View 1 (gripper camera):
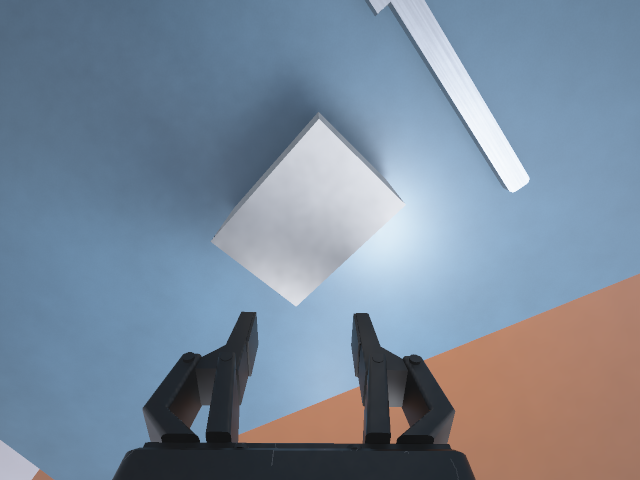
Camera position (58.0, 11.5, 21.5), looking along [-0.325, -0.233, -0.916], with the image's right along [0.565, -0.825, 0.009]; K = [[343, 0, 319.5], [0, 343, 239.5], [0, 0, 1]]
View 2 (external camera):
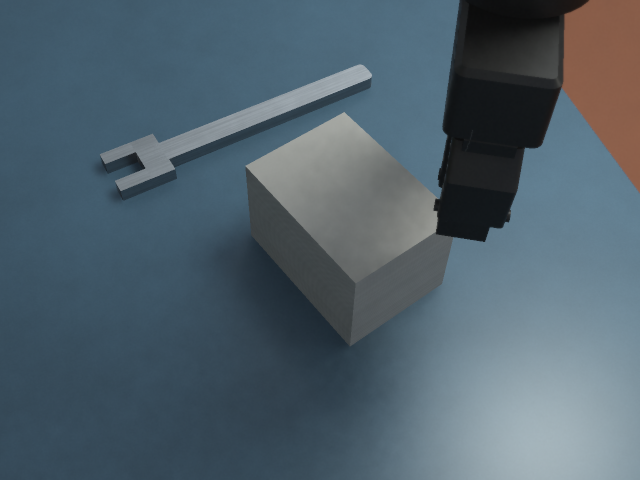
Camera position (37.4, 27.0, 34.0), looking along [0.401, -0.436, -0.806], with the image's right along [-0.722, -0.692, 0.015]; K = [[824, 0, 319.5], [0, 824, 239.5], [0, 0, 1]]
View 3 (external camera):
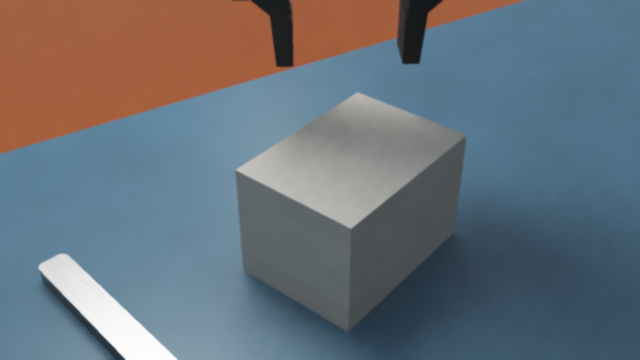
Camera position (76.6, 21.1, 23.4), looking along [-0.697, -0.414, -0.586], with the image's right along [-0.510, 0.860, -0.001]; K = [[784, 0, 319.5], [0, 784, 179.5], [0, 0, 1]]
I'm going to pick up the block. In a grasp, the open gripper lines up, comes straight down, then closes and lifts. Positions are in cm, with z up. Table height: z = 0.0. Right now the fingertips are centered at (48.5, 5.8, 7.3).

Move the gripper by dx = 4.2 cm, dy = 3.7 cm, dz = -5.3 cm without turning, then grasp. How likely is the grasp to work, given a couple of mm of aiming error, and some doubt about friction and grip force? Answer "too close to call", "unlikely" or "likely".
unlikely

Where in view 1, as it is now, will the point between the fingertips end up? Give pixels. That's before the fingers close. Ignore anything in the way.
(294, 193)

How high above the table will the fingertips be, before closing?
2.0 cm

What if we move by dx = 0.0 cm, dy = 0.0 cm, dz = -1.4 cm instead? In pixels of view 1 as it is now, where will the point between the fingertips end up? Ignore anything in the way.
(305, 312)

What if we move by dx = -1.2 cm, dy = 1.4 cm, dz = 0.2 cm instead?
(268, 334)

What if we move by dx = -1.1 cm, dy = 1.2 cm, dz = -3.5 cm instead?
(280, 295)

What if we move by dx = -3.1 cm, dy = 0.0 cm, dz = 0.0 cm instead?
(273, 367)

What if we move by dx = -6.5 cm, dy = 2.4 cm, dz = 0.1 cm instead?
(202, 389)

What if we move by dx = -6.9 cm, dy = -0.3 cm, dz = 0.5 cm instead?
(241, 418)

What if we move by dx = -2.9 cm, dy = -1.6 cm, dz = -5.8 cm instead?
(304, 314)

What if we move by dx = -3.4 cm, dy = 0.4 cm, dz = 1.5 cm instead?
(258, 390)
